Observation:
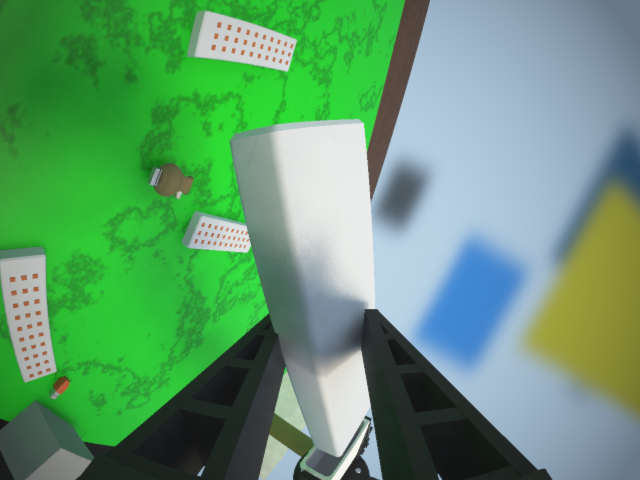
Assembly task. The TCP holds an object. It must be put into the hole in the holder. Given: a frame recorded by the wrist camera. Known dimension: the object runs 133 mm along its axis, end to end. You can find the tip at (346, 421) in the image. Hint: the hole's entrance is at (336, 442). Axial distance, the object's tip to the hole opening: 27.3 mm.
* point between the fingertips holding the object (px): (326, 329)
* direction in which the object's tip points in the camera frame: [0.12, 0.90, 0.42]
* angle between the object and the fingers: 76°
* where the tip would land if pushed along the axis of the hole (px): (342, 438)
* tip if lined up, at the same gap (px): (339, 426)
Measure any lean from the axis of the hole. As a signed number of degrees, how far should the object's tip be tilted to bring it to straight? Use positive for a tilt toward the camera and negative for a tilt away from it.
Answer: -4°
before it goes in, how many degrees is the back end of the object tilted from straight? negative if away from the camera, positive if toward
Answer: -4°
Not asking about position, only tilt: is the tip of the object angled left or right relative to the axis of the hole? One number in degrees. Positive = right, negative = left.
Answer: 9
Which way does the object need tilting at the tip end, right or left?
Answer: Left
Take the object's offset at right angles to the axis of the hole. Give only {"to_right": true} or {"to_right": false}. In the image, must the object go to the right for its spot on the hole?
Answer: {"to_right": false}
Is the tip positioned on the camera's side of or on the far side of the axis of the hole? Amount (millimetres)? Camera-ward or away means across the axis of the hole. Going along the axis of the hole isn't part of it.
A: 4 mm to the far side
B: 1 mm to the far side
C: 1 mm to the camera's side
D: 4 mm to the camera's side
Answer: A
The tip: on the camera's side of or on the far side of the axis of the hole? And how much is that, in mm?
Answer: 4 mm to the far side
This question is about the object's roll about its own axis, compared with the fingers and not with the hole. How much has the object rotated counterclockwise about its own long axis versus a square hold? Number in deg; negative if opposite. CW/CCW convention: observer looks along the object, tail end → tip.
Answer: -29
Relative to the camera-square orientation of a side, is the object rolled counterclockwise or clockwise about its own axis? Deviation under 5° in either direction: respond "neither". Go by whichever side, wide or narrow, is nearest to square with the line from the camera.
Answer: clockwise
